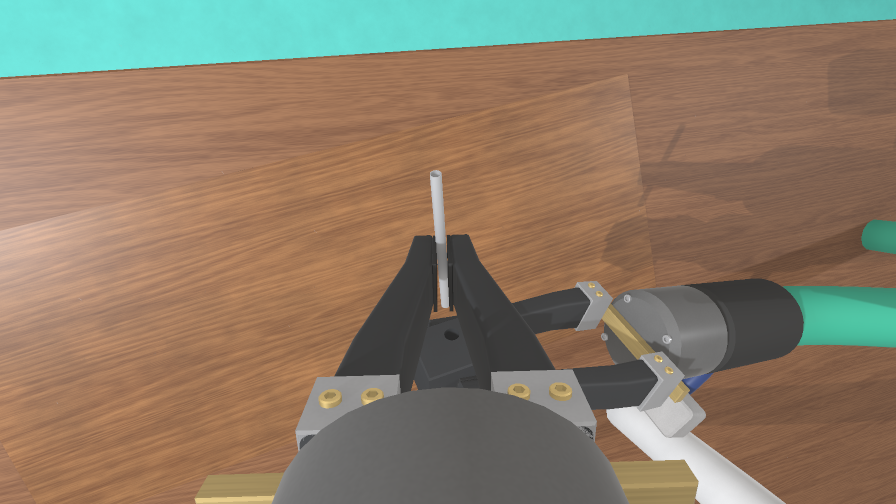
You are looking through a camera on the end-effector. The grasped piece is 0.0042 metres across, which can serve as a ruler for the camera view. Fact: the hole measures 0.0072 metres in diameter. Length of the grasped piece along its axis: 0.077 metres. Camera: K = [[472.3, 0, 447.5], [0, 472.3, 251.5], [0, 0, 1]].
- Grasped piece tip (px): [445, 304]
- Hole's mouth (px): [451, 334]
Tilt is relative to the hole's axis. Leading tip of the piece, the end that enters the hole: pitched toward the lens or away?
Away
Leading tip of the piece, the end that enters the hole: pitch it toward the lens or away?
Toward the lens
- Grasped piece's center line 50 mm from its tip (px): [439, 228]
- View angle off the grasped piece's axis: 36°
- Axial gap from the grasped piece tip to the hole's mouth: 11 mm
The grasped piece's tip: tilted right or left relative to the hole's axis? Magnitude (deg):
Right, 1°
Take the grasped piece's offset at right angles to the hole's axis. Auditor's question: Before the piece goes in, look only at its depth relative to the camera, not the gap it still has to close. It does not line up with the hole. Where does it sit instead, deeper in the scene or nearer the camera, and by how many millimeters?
Deeper in the scene, 9 mm
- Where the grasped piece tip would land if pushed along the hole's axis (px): [446, 320]
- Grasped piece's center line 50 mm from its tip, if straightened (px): [442, 219]
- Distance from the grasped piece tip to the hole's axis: 9 mm
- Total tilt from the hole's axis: 7°
